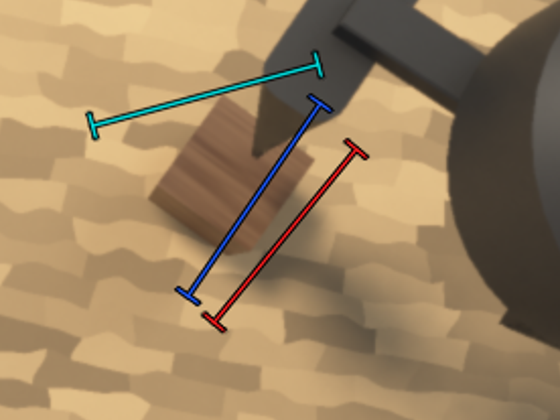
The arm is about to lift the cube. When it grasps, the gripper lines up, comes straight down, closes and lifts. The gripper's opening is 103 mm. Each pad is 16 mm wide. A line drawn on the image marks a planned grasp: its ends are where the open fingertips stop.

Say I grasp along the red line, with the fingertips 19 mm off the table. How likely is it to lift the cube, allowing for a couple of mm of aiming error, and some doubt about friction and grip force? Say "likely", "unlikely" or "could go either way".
unlikely
